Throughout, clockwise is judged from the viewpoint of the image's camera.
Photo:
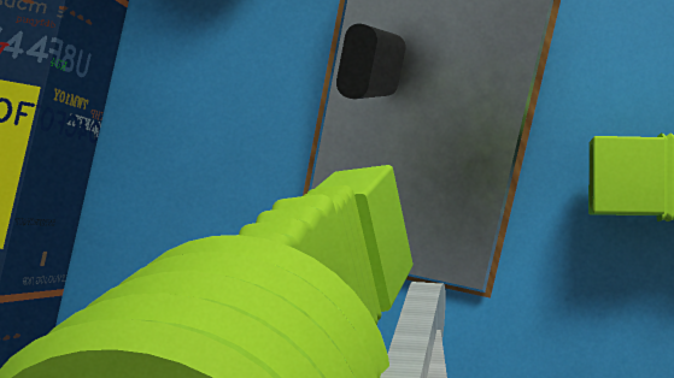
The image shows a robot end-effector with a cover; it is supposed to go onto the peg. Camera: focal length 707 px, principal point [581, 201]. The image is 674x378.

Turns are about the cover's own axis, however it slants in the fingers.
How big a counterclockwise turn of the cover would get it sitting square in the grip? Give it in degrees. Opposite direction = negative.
-12
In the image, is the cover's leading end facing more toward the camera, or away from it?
Away
